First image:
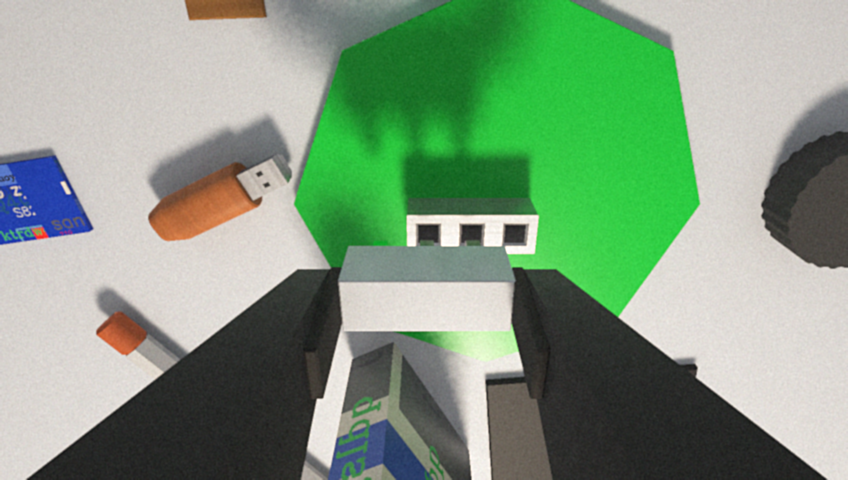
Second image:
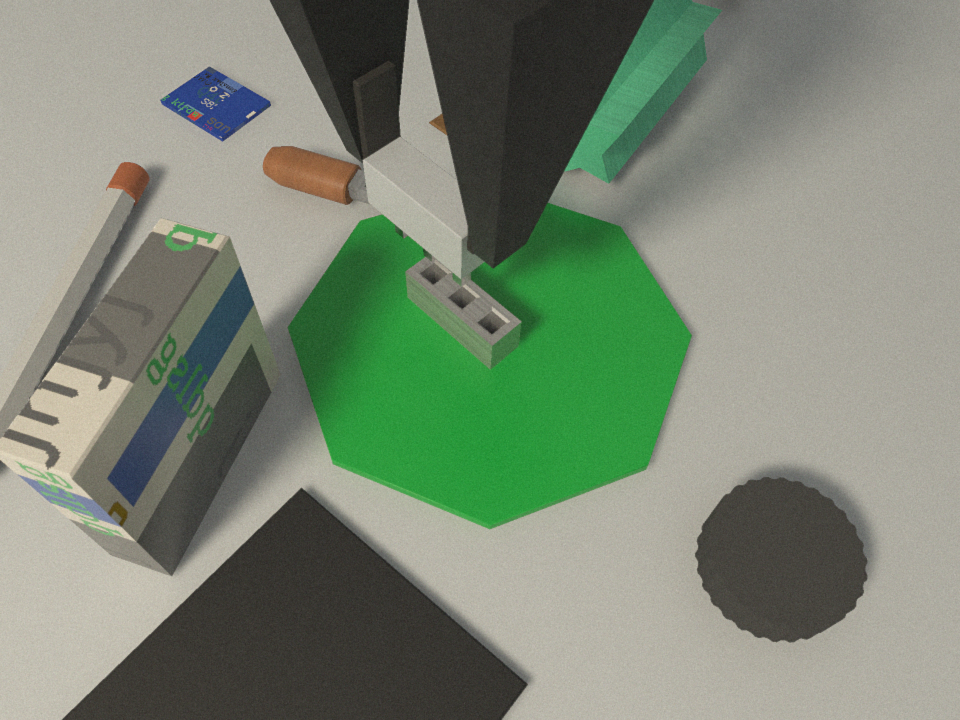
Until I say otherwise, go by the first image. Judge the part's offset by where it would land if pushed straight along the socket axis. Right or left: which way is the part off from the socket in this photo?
It's off to the left.

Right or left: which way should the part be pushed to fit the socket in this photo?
It should be pushed to the right.

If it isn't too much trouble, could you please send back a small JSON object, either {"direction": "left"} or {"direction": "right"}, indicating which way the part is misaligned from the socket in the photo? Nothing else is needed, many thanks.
{"direction": "left"}

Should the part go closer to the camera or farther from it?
Farther
